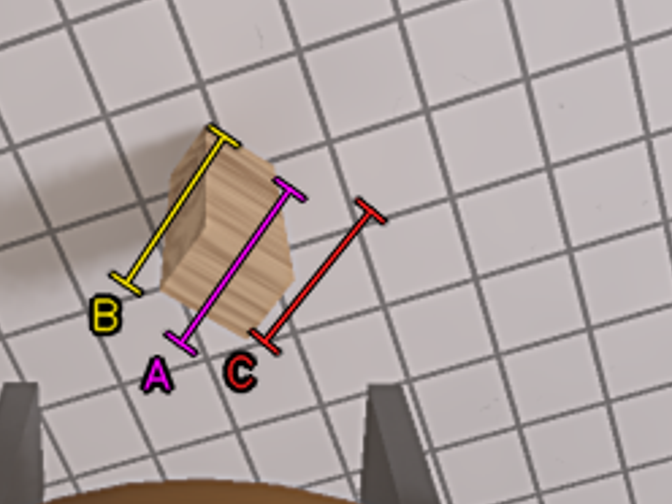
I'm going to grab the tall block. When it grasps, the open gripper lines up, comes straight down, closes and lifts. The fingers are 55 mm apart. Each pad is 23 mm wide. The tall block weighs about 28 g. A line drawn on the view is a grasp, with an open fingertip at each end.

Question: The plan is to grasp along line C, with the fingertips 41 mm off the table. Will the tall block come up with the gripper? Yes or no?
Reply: No
